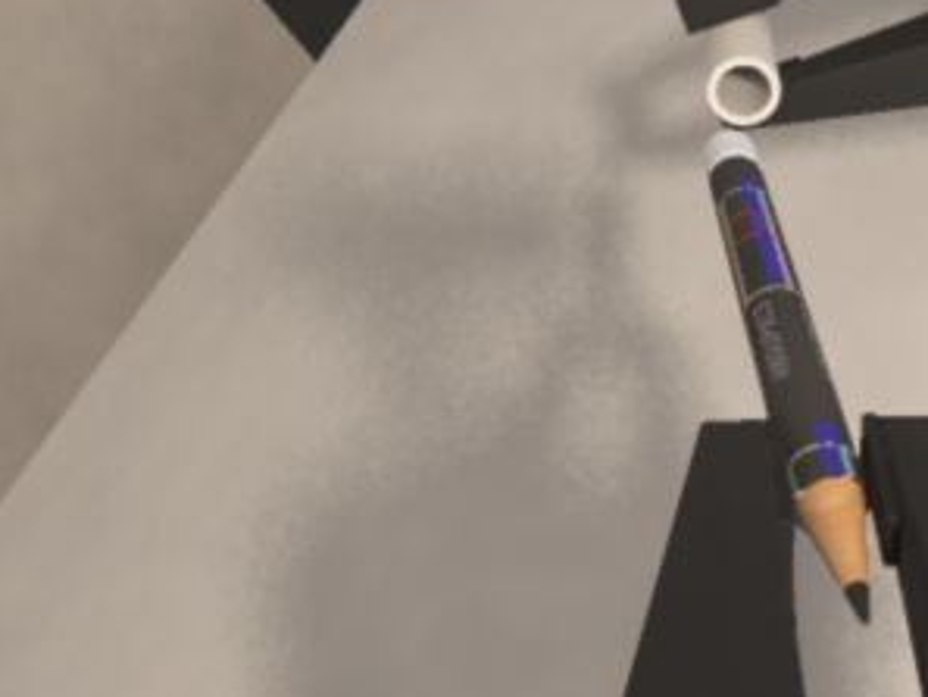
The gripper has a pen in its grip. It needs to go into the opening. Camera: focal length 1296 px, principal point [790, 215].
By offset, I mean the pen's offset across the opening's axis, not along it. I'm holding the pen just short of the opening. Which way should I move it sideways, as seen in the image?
Right.
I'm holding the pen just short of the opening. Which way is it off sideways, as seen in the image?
Left.
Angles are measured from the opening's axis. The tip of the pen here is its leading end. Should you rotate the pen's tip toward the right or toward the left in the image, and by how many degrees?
Toward the right, 5°
